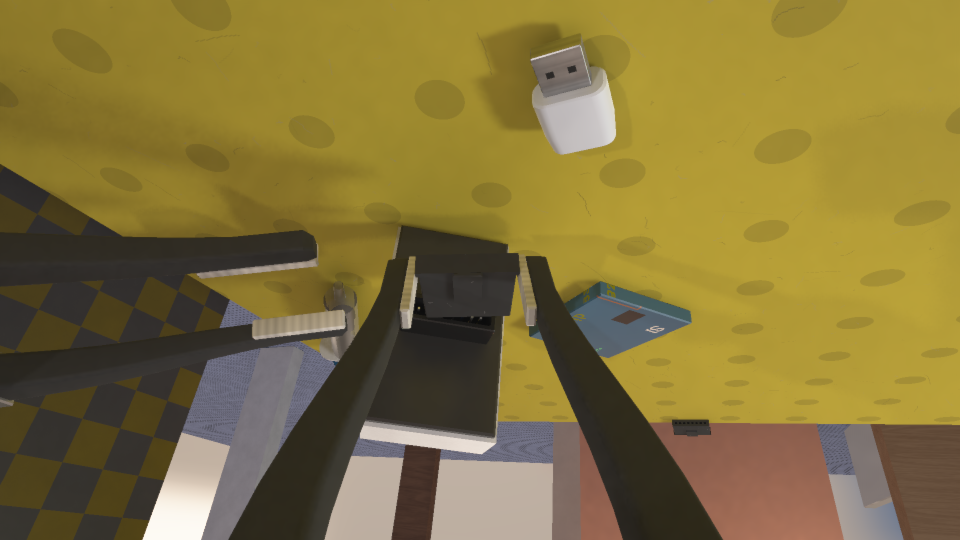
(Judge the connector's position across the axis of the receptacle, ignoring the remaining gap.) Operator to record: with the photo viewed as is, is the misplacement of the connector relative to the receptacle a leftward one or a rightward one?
Rightward

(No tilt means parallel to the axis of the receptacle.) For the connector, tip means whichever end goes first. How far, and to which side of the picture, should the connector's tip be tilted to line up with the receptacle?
11° to the left

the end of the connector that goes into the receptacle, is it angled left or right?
right

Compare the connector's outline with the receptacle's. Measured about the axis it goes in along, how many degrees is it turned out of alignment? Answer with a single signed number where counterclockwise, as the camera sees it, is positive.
+6 degrees
